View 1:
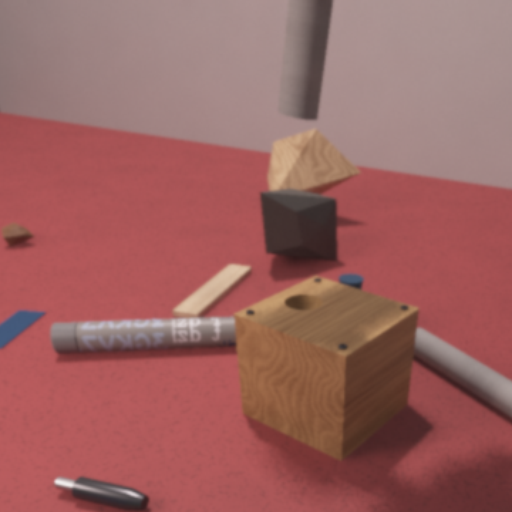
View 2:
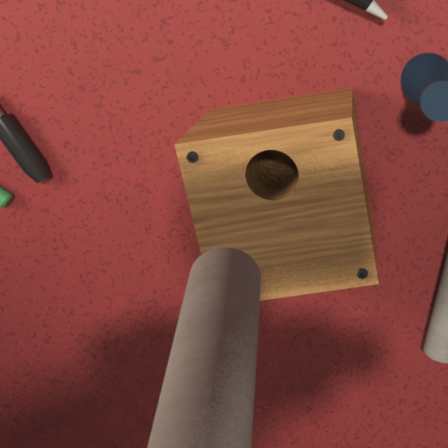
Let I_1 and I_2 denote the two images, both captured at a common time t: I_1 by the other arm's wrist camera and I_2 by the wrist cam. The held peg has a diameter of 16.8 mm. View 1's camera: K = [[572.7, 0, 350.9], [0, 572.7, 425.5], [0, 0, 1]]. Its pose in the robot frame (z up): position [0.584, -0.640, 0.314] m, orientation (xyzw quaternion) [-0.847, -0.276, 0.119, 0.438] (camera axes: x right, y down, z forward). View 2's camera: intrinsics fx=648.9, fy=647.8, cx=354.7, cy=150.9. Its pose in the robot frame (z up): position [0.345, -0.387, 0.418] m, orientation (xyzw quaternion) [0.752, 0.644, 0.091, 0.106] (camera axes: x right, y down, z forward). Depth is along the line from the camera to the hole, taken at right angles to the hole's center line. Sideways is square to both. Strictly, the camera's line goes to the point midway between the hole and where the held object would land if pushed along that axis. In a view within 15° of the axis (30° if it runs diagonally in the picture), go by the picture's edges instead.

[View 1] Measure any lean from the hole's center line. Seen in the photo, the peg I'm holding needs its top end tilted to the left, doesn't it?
Yes
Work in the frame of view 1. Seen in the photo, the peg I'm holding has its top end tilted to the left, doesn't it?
No
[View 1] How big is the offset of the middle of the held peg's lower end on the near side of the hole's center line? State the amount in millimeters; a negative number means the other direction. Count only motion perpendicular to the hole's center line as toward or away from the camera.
-0.9
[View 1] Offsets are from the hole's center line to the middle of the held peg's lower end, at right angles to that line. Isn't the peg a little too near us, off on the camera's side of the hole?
No
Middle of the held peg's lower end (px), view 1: (297, 115)
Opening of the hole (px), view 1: (303, 302)
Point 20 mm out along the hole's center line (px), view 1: (303, 263)
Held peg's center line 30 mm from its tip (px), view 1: (307, 30)
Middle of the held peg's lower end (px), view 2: (225, 278)
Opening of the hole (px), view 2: (271, 175)
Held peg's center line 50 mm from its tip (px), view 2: (201, 442)
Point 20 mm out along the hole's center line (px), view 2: (264, 194)
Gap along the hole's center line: 83.9 mm
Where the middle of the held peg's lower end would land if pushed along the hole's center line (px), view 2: (269, 170)
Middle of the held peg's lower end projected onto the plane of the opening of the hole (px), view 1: (300, 301)
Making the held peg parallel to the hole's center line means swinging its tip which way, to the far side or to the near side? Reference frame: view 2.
Far side
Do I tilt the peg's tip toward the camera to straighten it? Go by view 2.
No.
